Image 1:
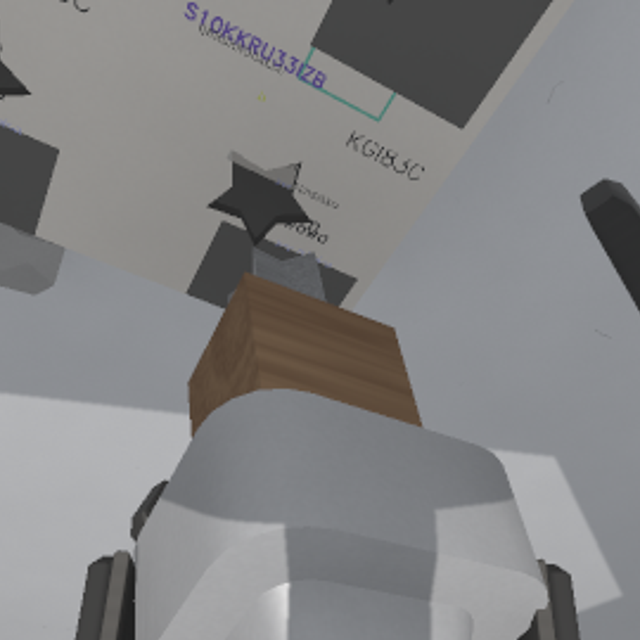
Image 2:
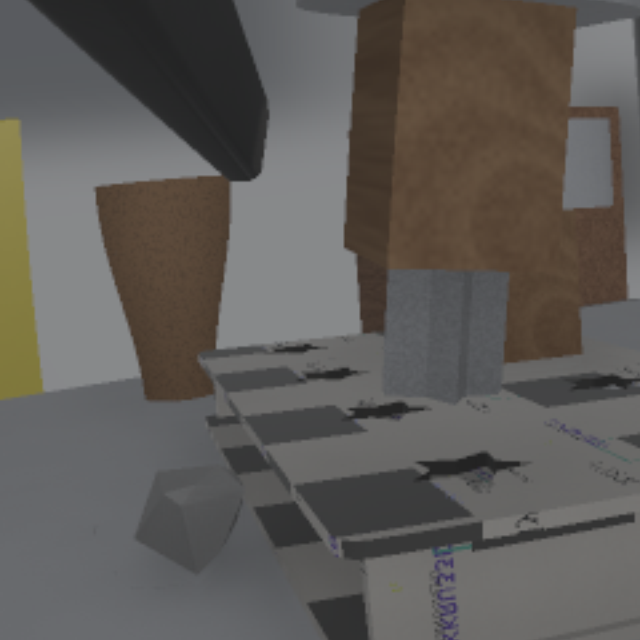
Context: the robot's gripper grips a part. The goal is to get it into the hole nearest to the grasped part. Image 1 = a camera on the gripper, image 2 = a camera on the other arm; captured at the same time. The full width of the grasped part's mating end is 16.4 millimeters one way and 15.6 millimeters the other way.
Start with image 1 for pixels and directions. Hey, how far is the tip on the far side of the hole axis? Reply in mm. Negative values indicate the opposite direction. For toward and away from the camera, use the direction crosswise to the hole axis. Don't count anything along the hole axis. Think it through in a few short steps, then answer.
Image 1: tip at [277, 284], hole at [261, 199]
Image 2: tip at [436, 391], hole at [466, 467]
Let g be the gap along the axis, d the offset away from image 1's camera, and s the offset to the right in image 1
s ≈ 2.7 mm
In image 1 it looks 12.9 mm out along the axis: 0.57 g + 0.82 d - 0.01 s = 12.9
In image 2 it looks 10.4 mm out along the axis: 0.97 g - 0.17 d - 0.18 s = 10.4
Solving: g = 12.5 mm, d = 7.1 mm
Answer: 7.1

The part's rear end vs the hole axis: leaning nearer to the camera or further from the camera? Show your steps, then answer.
If it were straight, the part would be seen about 40° from end-on
It's seen about 36° from end-on
Its rear end leans 40 - 36 = 4° nearer to the camera, so its tip points further from the camera
Answer: Nearer

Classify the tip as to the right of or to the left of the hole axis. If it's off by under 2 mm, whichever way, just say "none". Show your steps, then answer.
Tip at [277, 284], hole at [261, 199]
Gap along the axis ≈ 12.5 mm
Pushed straight in, it lands at [277, 236]
Its miss has a component of 15.9 px to the right
Scale that way ≈ 5.91 px/mm
Offset = 15.9 / 5.91 = 2.7 mm
Answer: Right

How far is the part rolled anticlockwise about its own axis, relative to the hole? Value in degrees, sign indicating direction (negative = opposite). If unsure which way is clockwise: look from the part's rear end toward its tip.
0

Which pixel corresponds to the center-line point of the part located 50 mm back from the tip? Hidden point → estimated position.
[318, 518]

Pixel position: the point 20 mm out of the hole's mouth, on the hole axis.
[260, 280]

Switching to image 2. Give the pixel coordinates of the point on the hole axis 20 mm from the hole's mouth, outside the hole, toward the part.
[457, 327]

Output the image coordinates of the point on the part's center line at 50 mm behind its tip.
[461, 11]

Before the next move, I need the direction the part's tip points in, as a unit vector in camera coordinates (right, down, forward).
[-0.07, 0.98, 0.18]

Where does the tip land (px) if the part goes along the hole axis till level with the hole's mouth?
[443, 481]

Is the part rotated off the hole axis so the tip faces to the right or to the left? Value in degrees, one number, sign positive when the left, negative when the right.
7

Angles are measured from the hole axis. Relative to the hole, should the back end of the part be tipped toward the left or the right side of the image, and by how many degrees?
Toward the left side, 7 degrees
